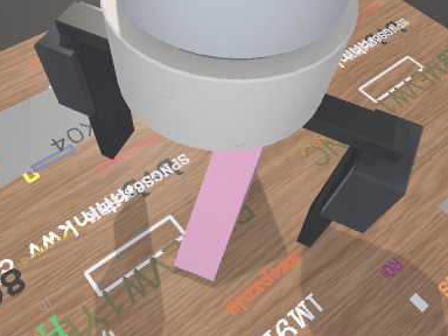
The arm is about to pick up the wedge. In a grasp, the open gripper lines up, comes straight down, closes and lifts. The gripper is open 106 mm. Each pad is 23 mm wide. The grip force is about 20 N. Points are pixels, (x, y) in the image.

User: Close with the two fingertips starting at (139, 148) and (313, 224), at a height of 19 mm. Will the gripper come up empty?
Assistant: No
